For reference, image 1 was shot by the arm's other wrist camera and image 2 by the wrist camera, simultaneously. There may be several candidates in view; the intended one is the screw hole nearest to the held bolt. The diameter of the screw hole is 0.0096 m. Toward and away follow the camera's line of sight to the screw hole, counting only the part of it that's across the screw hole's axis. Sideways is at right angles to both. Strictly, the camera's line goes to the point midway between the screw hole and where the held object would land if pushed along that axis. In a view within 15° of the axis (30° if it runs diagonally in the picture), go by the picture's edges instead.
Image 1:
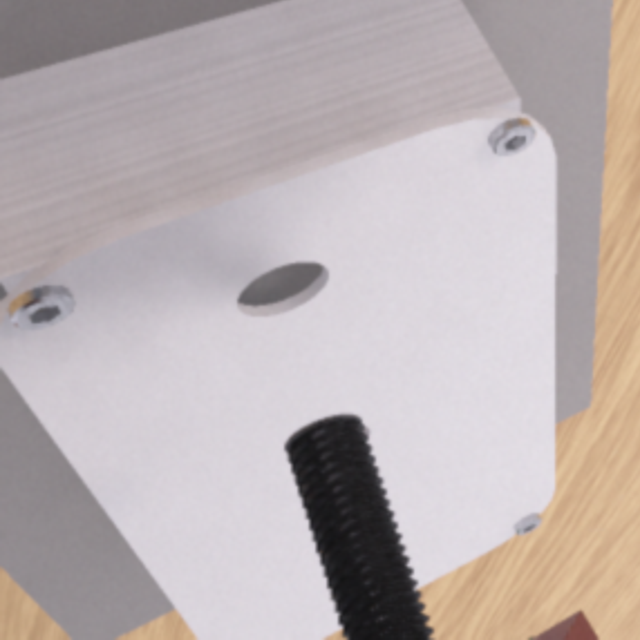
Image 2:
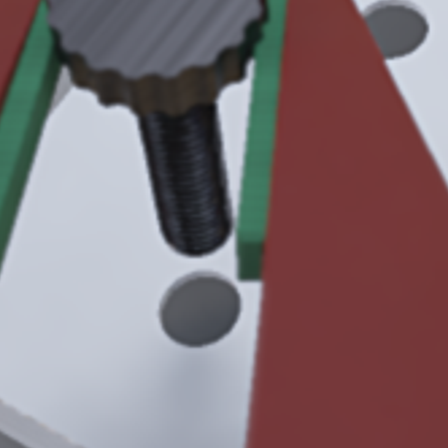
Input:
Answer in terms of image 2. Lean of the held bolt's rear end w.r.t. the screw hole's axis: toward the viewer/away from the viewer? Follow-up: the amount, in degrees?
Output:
Toward, 2.3°
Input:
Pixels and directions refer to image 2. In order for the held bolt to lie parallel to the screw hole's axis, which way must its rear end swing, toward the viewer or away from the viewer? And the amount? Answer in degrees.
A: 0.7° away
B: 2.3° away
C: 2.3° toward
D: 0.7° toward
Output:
B
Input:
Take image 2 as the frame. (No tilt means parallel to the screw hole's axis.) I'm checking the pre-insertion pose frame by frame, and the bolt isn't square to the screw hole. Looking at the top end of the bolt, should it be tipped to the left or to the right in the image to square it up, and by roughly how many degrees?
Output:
To the left, about 5.3°
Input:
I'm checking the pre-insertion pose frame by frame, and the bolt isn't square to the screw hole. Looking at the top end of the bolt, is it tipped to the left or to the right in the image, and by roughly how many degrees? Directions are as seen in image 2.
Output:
To the right, about 5.3°
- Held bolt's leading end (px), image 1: (323, 432)
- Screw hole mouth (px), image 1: (284, 289)
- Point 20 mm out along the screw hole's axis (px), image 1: (353, 438)
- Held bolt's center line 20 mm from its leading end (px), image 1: (380, 609)
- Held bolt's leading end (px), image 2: (197, 226)
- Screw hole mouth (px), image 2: (200, 308)
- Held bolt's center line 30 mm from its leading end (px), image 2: (168, 60)
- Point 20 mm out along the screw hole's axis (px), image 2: (163, 218)
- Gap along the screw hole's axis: 16.9 mm
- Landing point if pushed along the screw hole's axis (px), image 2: (225, 301)
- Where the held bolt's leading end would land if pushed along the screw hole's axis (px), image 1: (266, 306)
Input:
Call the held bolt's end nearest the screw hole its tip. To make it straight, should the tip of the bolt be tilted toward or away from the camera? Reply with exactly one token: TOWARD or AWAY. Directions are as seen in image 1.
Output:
AWAY
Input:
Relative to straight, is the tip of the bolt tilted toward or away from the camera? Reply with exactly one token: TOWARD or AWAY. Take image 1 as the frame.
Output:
TOWARD
